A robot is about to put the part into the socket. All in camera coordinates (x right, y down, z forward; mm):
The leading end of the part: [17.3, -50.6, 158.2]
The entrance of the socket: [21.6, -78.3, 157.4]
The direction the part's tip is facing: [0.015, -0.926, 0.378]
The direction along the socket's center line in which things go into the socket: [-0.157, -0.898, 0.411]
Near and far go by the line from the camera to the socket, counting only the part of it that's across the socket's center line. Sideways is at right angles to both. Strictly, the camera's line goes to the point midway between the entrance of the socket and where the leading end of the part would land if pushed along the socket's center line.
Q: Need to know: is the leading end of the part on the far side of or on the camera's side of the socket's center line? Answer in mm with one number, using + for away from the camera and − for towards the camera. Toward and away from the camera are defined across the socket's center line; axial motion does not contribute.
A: 9
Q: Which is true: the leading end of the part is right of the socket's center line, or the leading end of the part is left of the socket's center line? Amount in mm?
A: Left, 12 mm
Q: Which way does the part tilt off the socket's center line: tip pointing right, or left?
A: Right
